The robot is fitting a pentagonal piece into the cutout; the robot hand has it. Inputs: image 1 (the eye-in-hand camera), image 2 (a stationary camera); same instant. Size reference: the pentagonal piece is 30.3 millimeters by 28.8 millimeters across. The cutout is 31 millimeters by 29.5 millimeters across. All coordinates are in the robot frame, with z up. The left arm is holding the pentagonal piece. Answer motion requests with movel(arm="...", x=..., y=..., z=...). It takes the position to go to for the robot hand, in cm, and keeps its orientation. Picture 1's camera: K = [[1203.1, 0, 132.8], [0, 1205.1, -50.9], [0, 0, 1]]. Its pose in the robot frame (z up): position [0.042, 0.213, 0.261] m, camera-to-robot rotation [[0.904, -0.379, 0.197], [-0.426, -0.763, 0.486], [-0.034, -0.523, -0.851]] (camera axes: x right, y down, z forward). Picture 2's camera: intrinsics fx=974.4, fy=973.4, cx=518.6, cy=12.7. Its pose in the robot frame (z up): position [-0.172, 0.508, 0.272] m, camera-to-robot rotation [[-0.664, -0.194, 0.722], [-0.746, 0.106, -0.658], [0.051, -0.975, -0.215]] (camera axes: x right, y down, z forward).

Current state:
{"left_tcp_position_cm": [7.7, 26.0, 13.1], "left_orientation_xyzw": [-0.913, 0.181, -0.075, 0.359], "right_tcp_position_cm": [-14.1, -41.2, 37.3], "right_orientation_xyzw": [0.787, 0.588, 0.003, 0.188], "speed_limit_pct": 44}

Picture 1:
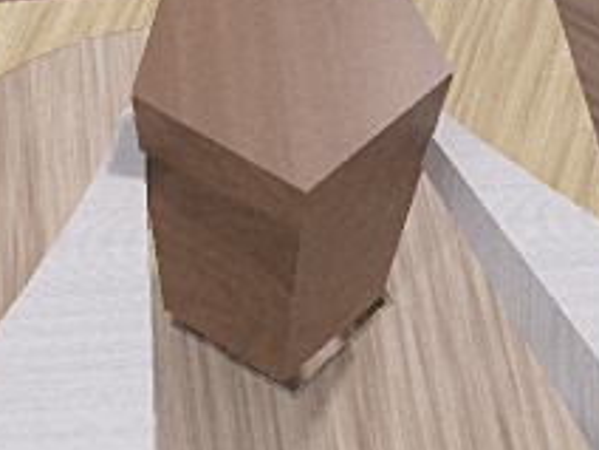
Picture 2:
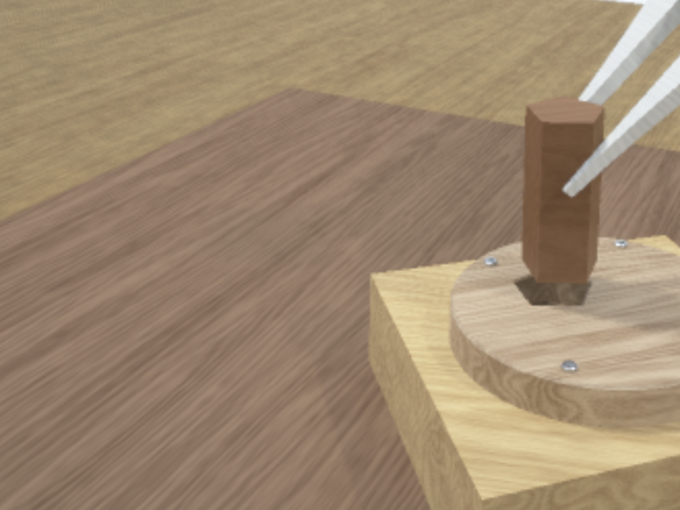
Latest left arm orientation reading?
[-0.913, 0.181, -0.075, 0.359]
